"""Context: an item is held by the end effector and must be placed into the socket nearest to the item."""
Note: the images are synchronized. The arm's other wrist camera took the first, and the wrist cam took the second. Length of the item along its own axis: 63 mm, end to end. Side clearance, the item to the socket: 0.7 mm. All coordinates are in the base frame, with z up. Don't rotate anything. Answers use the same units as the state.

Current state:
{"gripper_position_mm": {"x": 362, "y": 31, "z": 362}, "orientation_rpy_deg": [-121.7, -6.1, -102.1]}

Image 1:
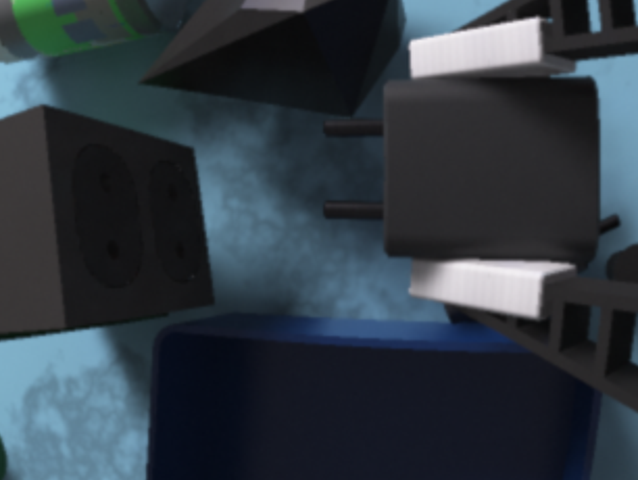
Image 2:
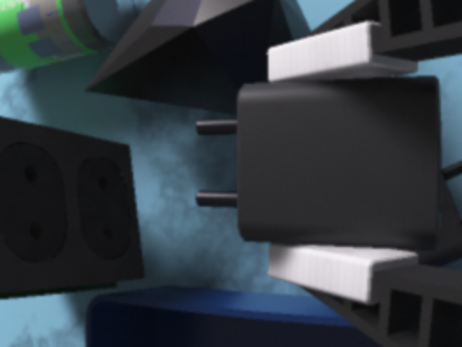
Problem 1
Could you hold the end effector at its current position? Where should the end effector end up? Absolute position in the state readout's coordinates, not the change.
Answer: {"x": 362, "y": 31, "z": 362}
